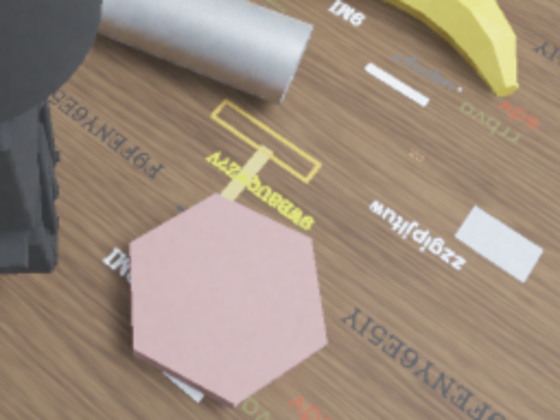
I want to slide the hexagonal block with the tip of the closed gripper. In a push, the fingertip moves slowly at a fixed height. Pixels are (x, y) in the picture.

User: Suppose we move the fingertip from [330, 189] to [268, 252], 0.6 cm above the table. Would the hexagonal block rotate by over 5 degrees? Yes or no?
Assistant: No
